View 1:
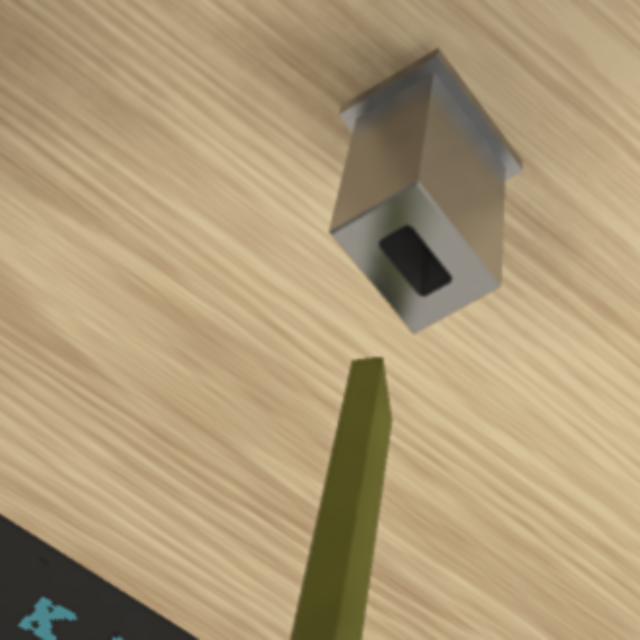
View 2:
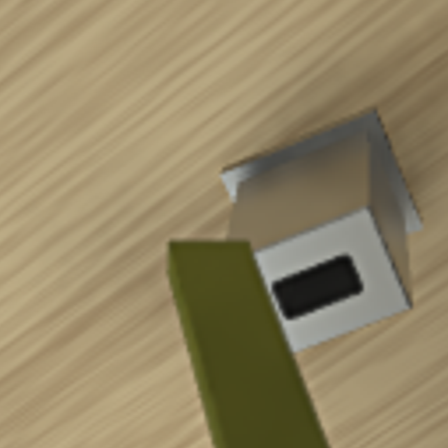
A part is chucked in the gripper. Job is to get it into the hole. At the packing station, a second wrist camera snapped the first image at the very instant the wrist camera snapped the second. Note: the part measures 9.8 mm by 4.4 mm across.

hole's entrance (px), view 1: (415, 261)
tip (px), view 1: (372, 390)
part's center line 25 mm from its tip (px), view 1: (355, 481)
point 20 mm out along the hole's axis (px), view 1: (403, 349)
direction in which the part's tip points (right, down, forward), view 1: [-0.04, -0.21, 0.98]
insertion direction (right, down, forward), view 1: [-0.01, -0.42, 0.91]
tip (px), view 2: (207, 256)
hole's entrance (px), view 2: (317, 287)
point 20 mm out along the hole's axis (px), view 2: (313, 351)
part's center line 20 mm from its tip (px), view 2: (232, 332)
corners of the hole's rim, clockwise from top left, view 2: (268, 283), (349, 251), (366, 291), (286, 322)
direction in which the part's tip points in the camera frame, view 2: [-0.20, -0.50, 0.84]
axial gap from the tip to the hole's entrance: 10.4 mm
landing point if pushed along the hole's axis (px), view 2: (214, 226)
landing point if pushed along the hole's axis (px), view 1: (379, 344)
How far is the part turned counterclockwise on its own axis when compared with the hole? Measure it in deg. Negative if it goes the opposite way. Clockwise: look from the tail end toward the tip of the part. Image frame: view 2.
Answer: -27
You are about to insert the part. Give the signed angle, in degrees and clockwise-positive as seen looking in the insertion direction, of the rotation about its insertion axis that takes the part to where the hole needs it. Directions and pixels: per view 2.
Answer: -27°
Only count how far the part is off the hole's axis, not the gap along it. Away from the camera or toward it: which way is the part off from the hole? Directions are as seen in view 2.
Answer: toward
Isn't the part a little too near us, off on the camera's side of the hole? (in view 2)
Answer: Yes
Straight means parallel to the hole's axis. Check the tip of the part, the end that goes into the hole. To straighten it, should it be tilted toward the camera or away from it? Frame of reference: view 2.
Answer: Away from it
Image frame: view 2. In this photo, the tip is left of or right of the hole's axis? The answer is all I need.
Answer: left
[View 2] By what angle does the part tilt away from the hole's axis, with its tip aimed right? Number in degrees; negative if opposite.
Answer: -13
